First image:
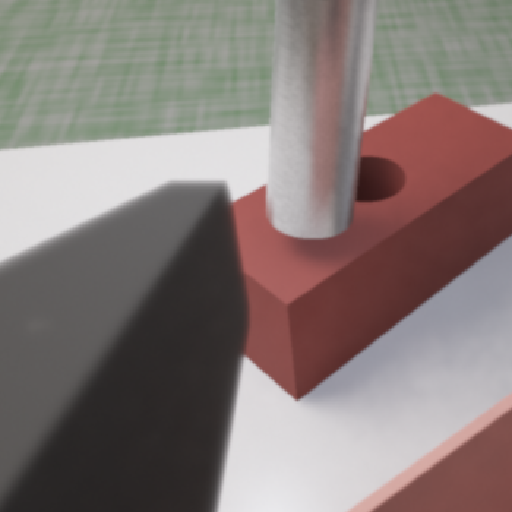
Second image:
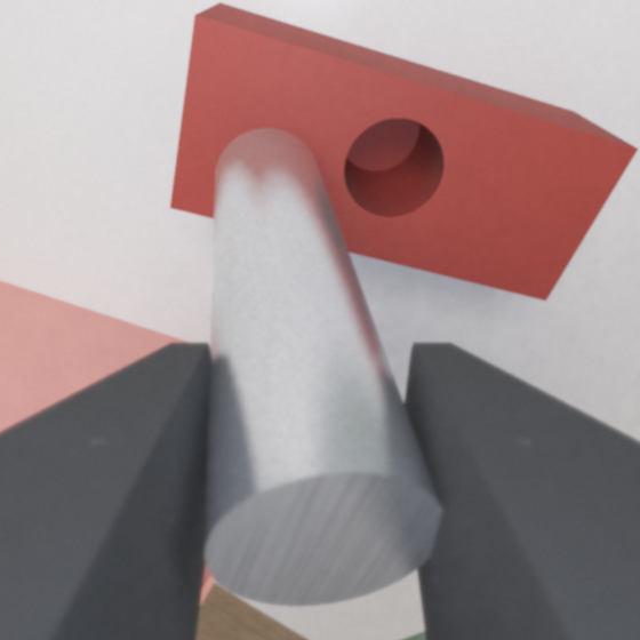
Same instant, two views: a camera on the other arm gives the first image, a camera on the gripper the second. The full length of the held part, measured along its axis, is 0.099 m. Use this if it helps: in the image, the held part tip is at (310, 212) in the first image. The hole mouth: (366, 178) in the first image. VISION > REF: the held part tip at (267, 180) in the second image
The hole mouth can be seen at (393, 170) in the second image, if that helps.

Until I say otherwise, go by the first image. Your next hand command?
Tilt the held part's rear end 7° left and 4° towards the camera, pivoting on its leading end. Shift the held part 18 mm right and 27 mm away from the camera. Then slide it straight in.
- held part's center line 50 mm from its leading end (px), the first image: (323, 57)
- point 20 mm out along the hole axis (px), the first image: (365, 127)
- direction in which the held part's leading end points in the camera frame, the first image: [-0.14, 0.85, 0.50]
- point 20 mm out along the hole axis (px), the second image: (404, 198)
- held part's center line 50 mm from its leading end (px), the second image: (285, 293)
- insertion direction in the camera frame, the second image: [0.00, -0.57, 0.82]
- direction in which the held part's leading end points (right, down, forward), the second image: [-0.13, -0.61, 0.78]
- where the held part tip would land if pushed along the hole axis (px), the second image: (269, 169)
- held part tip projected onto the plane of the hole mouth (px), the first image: (311, 234)
